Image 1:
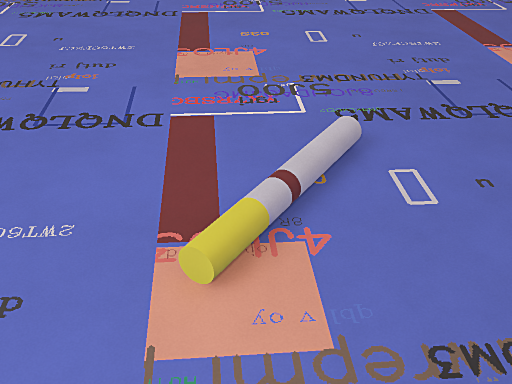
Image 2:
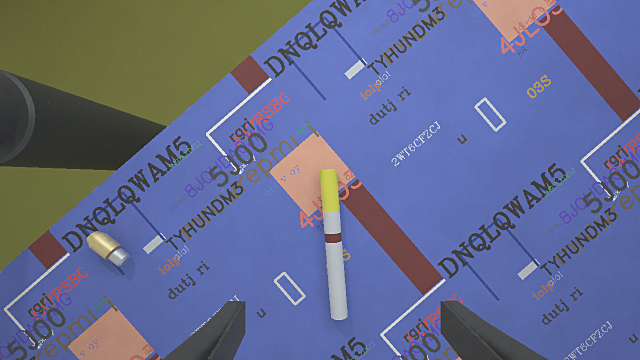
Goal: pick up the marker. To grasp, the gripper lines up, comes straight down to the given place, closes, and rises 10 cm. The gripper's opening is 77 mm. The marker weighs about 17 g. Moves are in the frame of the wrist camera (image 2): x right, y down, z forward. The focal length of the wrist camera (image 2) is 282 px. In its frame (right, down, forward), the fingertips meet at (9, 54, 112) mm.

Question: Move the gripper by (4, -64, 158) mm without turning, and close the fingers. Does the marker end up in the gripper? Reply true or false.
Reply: true

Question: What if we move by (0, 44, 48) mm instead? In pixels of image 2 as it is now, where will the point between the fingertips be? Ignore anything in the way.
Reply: (336, 353)

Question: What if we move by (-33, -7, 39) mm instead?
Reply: (275, 268)

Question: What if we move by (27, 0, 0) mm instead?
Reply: (412, 316)
